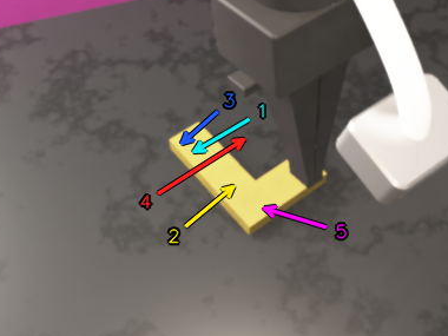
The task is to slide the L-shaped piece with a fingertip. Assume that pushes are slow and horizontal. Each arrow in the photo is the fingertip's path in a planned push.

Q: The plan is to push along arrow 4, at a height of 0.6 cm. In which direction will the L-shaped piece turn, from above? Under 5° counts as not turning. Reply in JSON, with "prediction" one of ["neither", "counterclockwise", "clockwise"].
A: {"prediction": "clockwise"}
